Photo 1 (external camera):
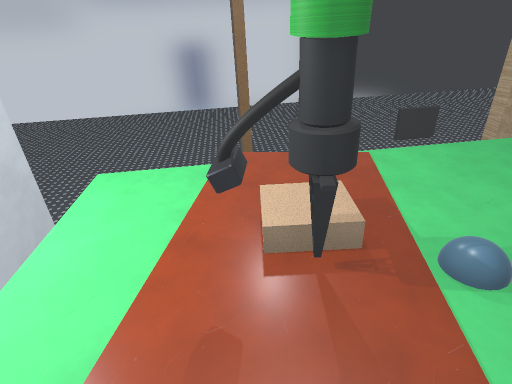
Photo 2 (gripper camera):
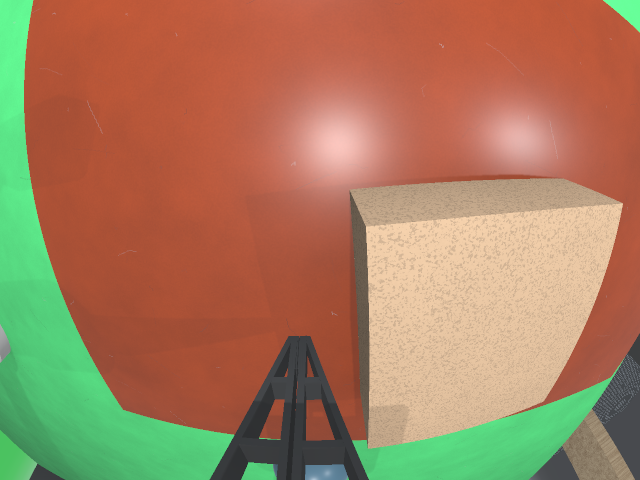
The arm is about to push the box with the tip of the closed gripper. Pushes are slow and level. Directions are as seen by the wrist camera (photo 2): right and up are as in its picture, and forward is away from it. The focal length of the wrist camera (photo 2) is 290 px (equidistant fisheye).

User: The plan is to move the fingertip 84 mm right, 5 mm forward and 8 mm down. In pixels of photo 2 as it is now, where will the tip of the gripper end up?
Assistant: [468, 345]

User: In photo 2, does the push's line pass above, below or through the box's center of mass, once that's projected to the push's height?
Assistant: Below it

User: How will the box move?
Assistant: It slides, and turns counterclockwise by about 15° (seen from above).
